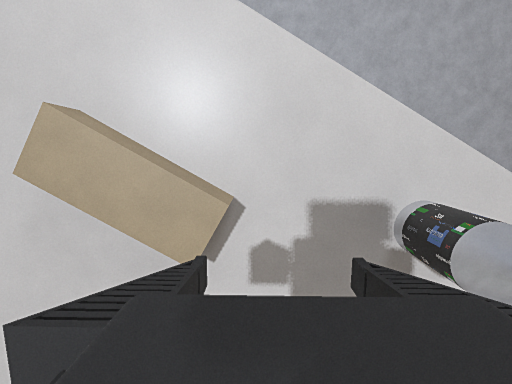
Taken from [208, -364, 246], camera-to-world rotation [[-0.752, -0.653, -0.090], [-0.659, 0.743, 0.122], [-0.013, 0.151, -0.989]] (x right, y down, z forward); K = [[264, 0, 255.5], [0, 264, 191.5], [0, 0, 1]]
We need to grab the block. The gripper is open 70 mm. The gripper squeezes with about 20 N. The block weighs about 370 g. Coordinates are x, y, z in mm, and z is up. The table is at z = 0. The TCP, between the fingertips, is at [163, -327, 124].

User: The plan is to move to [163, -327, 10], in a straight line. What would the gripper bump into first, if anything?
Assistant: The block

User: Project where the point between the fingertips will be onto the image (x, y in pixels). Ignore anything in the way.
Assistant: [269, 215]

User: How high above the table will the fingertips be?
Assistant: 10 mm

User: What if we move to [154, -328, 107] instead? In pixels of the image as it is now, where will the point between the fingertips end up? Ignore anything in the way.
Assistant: [289, 267]

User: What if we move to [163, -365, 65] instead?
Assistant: [309, 194]

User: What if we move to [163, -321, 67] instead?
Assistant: [266, 241]

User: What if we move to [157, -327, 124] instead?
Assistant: [288, 279]

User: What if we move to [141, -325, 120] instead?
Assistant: [307, 297]

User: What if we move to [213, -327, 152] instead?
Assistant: [182, 220]

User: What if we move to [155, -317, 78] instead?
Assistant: [272, 258]

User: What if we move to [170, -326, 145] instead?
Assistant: [267, 286]
